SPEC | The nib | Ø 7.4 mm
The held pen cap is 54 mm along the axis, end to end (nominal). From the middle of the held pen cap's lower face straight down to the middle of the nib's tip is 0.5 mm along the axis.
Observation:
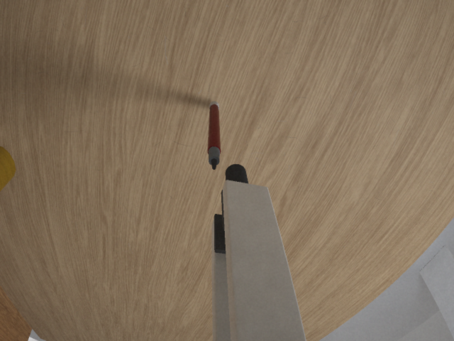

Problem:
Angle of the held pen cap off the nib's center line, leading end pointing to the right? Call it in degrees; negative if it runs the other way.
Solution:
0
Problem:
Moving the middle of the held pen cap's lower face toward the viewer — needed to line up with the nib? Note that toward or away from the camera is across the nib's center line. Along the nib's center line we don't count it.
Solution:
Yes
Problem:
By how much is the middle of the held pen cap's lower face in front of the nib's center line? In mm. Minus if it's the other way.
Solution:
-3.9
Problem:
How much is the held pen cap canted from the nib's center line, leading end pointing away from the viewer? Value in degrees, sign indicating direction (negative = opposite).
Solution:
4
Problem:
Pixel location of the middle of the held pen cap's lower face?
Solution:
(235, 172)
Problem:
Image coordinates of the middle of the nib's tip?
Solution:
(214, 168)
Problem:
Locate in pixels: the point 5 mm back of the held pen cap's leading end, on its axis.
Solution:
(236, 177)
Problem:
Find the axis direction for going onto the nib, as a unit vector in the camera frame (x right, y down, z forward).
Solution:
[-0.04, -0.54, 0.84]
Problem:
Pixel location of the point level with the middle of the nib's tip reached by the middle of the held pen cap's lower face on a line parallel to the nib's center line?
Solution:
(235, 172)
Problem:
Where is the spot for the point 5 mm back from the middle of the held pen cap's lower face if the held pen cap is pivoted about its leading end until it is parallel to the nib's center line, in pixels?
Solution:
(236, 177)
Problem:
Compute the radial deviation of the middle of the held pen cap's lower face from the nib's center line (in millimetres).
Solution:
12.9 mm
